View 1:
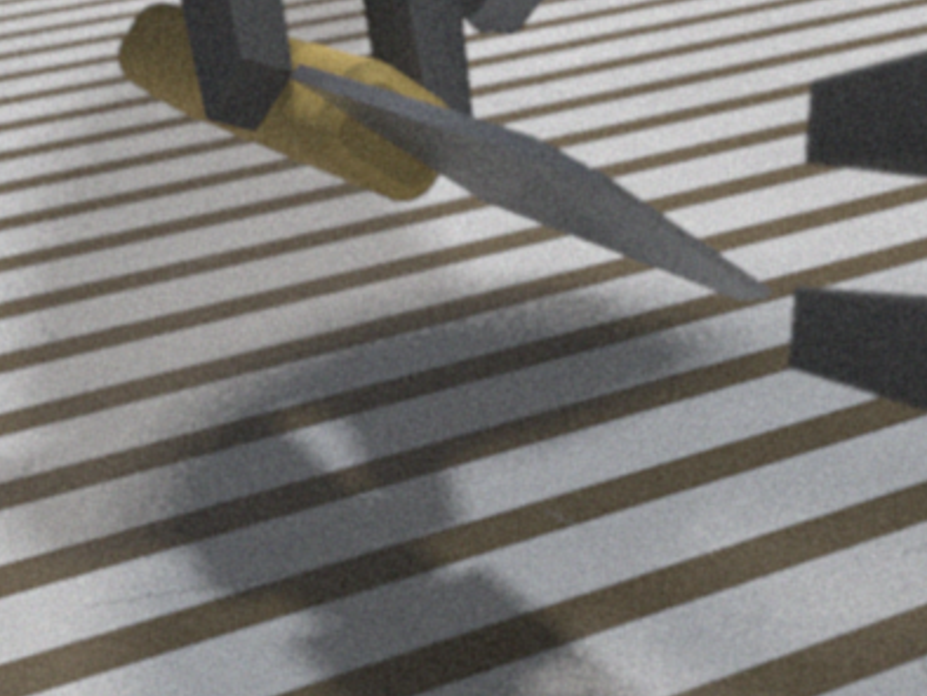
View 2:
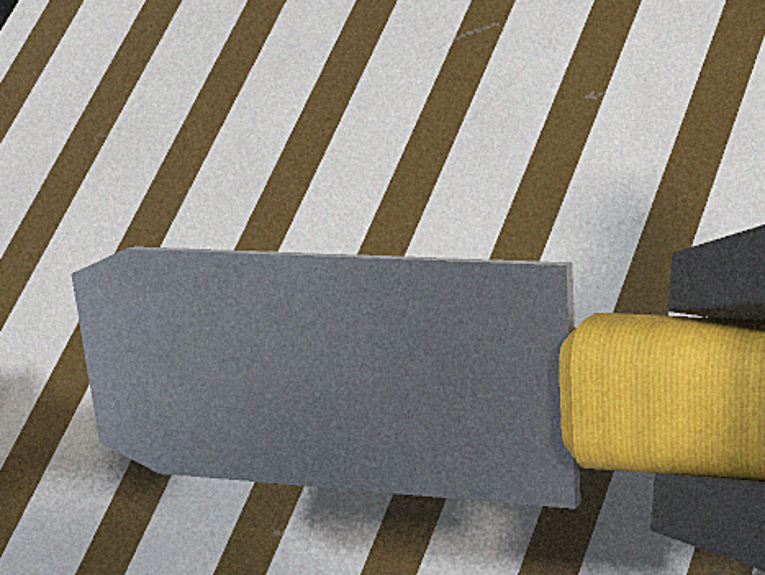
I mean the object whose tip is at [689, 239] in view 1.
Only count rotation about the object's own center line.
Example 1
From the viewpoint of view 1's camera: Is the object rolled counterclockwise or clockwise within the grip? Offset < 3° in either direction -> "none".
Clockwise

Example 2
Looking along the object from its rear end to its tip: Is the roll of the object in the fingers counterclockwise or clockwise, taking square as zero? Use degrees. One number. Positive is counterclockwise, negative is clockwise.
17
